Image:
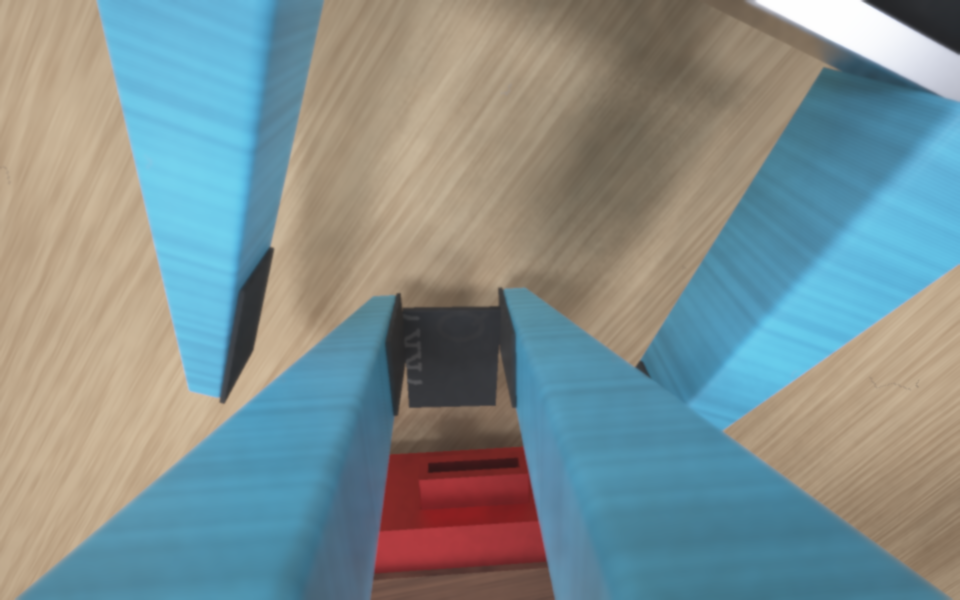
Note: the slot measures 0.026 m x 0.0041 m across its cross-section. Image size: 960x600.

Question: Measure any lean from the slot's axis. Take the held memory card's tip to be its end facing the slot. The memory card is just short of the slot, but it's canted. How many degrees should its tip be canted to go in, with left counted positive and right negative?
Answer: -2°

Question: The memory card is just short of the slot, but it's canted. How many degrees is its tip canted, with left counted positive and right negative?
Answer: +2°

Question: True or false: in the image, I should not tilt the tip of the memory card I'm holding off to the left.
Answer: True

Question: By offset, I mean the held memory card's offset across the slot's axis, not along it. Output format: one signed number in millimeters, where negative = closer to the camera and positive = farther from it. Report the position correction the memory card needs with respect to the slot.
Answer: -4.7

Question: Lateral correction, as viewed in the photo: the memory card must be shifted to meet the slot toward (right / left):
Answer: Right

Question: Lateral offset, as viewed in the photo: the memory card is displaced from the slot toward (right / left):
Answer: Left

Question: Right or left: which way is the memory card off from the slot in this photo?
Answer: It's off to the left.

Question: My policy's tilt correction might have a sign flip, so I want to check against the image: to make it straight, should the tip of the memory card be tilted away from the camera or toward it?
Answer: The tip should be tilted toward the camera.
